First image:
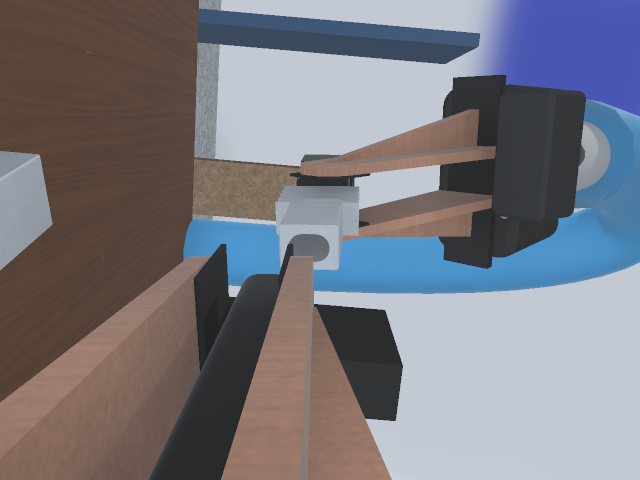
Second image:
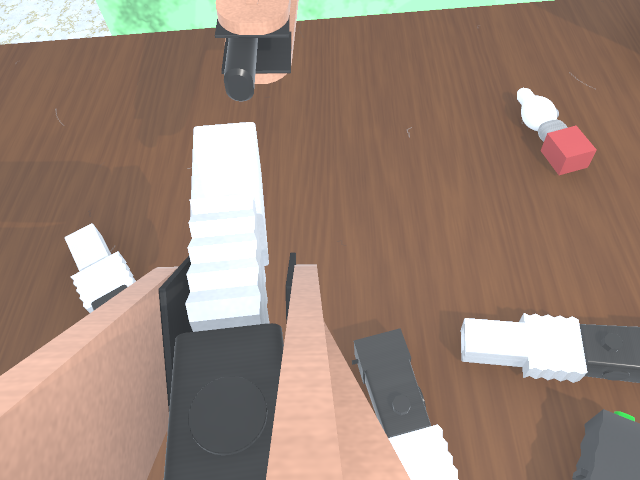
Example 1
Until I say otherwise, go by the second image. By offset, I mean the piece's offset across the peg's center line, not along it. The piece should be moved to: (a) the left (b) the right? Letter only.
b
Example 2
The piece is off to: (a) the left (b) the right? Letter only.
a
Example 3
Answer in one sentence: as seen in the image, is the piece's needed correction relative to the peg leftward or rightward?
Its needed correction is rightward.
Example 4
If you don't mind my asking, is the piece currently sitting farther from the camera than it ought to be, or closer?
closer
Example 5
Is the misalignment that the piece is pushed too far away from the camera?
No
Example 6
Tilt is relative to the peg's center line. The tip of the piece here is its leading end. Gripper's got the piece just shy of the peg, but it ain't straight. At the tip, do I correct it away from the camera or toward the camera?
Toward
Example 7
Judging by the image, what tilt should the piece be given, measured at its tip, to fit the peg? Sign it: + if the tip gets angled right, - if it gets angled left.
5°
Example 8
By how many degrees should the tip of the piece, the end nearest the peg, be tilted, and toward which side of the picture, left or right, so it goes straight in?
5° to the right
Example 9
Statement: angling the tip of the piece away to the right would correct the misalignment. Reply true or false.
true
